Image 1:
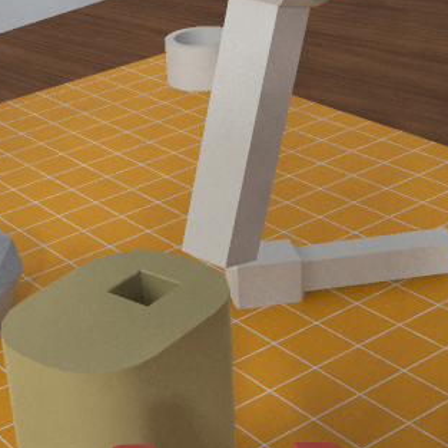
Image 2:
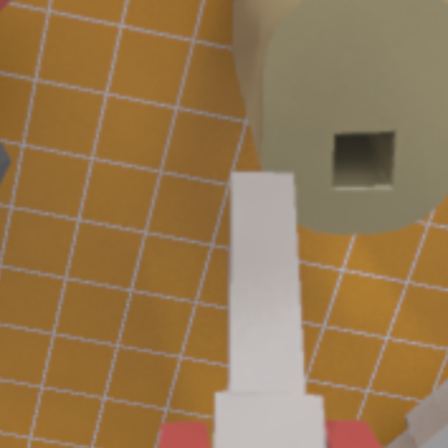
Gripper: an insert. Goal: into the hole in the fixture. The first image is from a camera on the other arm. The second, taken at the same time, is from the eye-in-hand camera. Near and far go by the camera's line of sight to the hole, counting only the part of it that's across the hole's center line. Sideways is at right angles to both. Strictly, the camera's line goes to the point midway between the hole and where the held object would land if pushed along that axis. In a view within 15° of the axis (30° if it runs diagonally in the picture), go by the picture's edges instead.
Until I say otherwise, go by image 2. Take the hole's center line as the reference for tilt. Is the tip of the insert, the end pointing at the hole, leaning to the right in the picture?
Yes
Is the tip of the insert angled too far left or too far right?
Too far right
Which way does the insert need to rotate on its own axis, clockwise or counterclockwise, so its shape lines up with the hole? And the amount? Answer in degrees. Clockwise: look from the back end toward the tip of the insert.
1 degree counterclockwise
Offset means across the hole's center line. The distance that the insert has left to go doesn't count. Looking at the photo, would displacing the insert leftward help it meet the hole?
No
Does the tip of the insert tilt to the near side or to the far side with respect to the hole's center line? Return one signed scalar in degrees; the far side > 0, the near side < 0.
-13
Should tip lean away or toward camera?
away
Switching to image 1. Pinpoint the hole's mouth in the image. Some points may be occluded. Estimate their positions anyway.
(144, 287)
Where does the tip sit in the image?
(219, 255)
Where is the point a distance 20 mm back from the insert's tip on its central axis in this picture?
(245, 123)
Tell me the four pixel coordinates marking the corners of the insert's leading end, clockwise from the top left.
(181, 250), (213, 242), (256, 260), (224, 268)
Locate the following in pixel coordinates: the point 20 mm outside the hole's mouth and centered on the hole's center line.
(134, 172)
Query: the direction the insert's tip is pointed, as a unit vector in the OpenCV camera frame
[-0.15, 0.94, 0.31]
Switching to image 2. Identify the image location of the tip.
(261, 195)
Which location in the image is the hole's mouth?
(363, 160)
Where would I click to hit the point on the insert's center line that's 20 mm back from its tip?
(263, 305)
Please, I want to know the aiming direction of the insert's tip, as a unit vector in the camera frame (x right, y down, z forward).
[0.08, -0.66, 0.75]
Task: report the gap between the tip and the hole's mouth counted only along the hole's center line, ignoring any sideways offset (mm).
10.1
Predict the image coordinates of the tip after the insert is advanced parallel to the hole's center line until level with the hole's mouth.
(253, 164)
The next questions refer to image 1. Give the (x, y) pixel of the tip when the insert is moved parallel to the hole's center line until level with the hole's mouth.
(221, 314)
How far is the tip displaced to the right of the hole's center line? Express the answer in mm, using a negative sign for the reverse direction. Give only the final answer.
11.7
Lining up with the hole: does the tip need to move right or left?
Left
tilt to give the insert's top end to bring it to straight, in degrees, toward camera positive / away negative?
+9°
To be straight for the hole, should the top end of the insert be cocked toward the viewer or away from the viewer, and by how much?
Toward the viewer, 9°
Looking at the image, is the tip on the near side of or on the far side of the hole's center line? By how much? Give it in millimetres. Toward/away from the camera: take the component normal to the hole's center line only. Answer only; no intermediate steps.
9.7 mm to the near side
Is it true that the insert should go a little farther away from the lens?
Yes
